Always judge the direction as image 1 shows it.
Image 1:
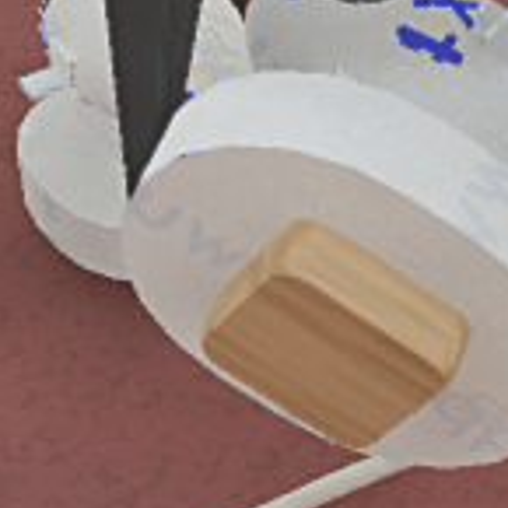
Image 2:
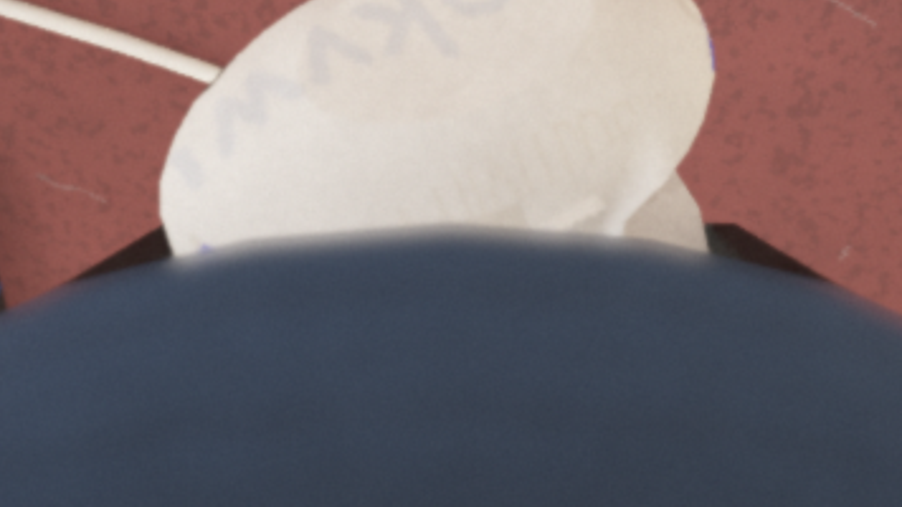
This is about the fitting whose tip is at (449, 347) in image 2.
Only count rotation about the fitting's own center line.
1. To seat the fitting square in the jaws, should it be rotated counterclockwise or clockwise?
Counterclockwise

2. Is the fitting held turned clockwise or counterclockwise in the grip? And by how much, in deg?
Clockwise, 31 deg
